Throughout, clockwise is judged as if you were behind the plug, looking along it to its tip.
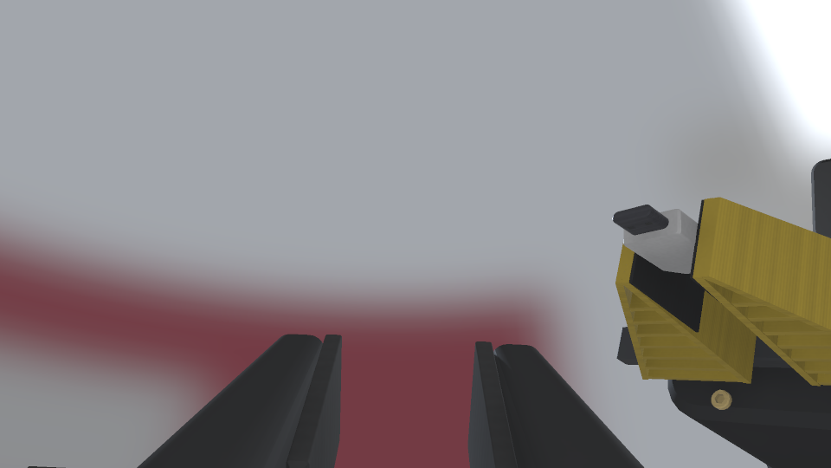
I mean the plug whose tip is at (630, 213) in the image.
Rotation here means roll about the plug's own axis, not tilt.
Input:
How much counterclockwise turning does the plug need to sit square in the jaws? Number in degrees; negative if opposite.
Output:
+6

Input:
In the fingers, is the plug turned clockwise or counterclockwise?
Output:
clockwise
